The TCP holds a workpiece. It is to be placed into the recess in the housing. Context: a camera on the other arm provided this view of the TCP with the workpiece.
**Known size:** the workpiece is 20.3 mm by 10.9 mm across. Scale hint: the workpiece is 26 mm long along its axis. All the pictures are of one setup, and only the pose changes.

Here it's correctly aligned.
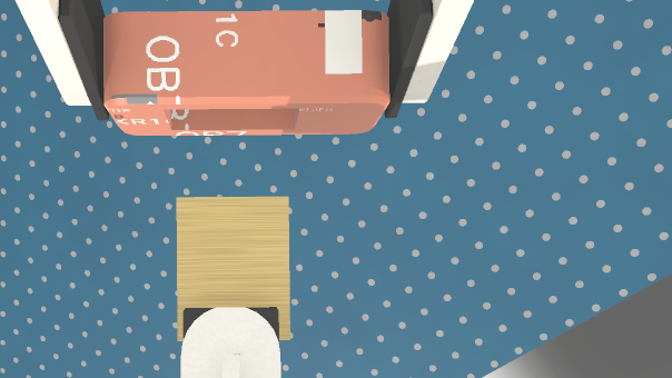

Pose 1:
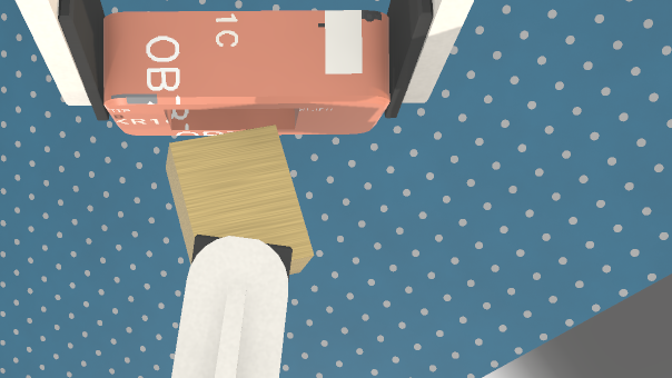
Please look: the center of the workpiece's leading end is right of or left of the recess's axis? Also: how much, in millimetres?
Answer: Left, 2.5 mm
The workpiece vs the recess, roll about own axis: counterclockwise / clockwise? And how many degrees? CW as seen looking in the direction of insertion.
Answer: Clockwise, 11°
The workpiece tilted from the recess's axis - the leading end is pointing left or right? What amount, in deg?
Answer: Left, 14°
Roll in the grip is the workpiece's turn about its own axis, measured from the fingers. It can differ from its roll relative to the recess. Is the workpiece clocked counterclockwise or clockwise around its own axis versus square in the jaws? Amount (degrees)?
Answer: Clockwise, 13°
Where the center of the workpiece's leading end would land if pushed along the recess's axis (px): x=219, y=121
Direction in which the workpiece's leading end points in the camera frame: [-0.26, -0.95, 0.19]

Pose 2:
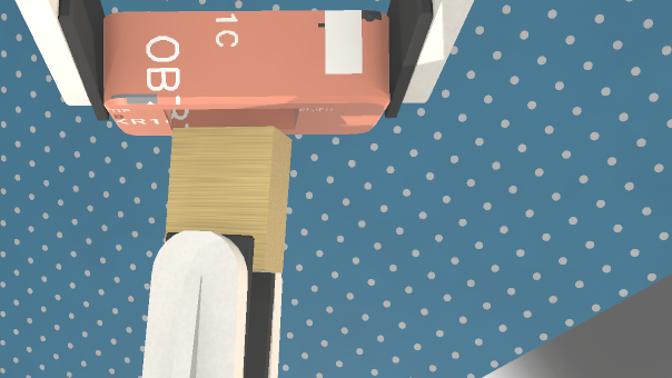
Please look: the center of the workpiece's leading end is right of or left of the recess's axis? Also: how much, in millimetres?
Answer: Right, 0.1 mm
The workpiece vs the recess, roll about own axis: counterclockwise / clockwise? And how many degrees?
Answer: Counterclockwise, 21°
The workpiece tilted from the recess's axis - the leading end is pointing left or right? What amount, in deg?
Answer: Right, 5°
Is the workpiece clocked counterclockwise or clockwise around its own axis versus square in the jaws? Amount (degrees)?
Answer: 0°
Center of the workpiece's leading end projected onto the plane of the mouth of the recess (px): x=232, y=123
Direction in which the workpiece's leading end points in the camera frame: [0.07, -1.00, 0.00]

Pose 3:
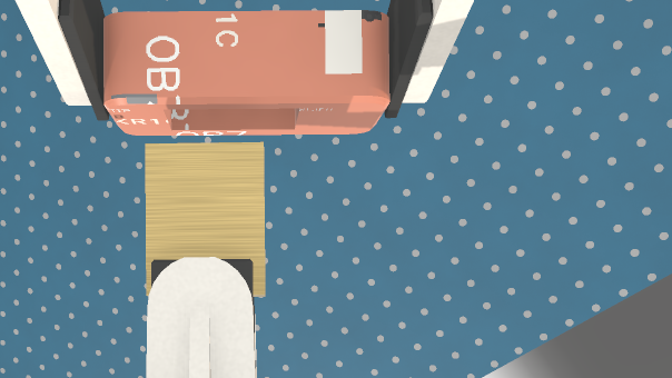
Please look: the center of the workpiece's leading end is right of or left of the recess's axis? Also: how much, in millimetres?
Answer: Left, 4.7 mm
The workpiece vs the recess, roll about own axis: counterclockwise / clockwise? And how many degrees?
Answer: Counterclockwise, 1°
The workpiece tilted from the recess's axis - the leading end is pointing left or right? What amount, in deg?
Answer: 0°
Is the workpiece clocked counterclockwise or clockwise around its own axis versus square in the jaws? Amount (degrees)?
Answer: 0°
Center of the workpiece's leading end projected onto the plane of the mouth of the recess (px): x=206, y=108
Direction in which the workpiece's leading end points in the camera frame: [-0.01, -1.00, 0.02]

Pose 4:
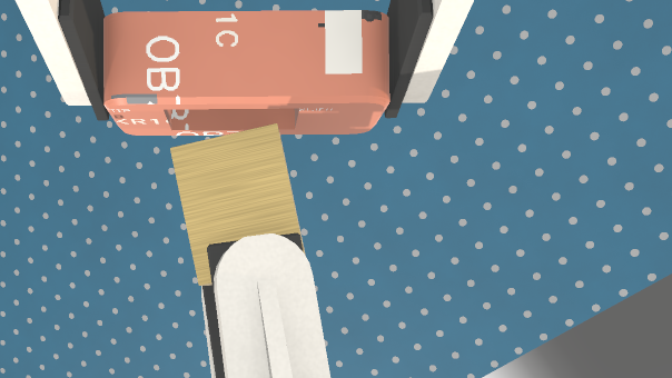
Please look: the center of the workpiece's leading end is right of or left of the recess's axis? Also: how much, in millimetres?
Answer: Left, 1.1 mm
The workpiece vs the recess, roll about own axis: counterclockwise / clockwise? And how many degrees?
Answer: Counterclockwise, 6°
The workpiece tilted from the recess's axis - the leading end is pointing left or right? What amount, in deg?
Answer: Left, 11°
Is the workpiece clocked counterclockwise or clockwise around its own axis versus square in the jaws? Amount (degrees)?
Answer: Counterclockwise, 15°
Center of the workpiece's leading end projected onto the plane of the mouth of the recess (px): x=226, y=122
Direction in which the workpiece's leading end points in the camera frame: [-0.21, -0.98, 0.00]

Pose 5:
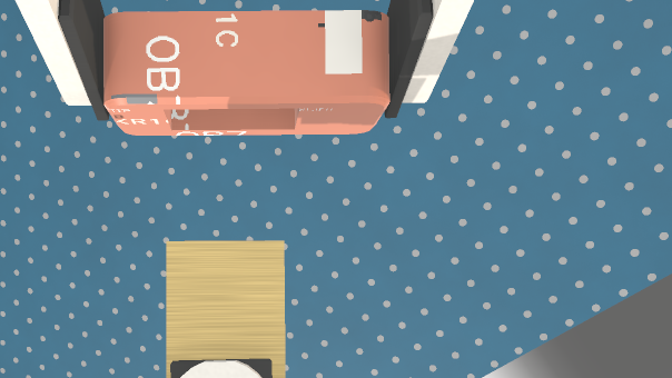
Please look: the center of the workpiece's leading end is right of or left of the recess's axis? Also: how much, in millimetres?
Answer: Left, 1.4 mm
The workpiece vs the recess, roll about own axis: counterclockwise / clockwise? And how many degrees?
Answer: Clockwise, 1°
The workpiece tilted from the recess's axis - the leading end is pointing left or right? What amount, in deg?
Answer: 0°
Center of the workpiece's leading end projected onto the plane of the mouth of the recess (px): x=224, y=110
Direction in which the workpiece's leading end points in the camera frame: [-0.01, -1.00, 0.06]

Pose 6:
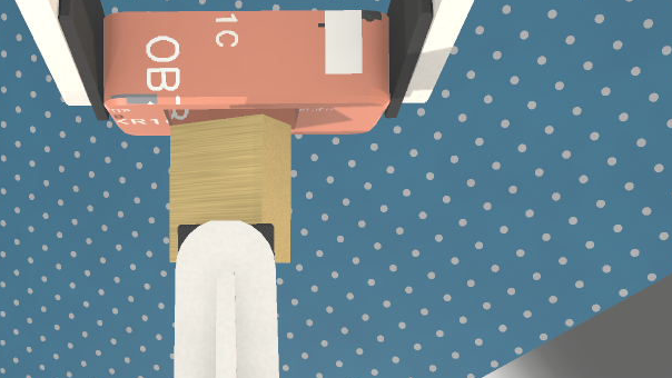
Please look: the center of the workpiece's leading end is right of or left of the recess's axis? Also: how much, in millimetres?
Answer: Left, 0.4 mm
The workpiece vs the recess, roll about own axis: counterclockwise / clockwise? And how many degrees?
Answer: Counterclockwise, 31°
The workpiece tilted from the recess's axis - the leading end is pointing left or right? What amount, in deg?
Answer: Right, 1°
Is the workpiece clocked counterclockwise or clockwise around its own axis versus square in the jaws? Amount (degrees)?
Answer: Counterclockwise, 31°
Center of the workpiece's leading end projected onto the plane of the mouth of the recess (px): x=230, y=121
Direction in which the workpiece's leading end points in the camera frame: [0.00, -1.00, -0.02]

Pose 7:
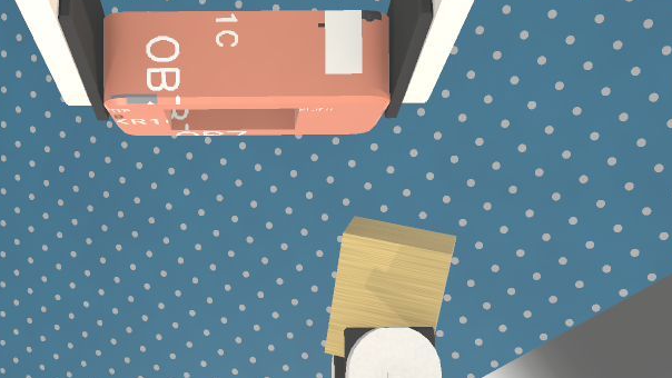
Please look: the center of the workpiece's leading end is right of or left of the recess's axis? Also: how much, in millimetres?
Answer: Right, 31.6 mm
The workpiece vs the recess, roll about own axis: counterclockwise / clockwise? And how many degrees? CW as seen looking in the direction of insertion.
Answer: Counterclockwise, 18°
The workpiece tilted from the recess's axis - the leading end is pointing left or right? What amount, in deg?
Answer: Right, 8°
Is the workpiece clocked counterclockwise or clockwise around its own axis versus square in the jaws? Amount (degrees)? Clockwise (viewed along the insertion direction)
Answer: Counterclockwise, 16°
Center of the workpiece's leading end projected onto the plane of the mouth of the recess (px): x=399, y=121
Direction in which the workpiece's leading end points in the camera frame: [0.10, -0.89, -0.44]
